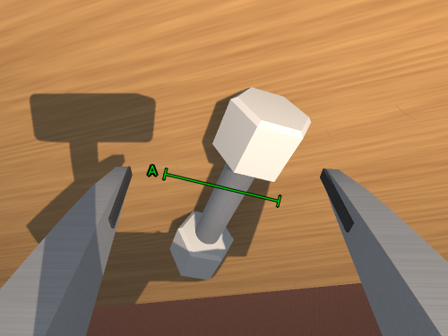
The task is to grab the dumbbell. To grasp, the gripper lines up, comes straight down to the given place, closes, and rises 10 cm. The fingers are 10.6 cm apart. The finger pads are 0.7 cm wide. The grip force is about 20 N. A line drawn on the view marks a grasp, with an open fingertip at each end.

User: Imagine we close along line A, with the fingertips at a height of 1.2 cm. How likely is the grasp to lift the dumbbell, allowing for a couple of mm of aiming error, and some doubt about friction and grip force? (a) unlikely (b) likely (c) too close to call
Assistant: b
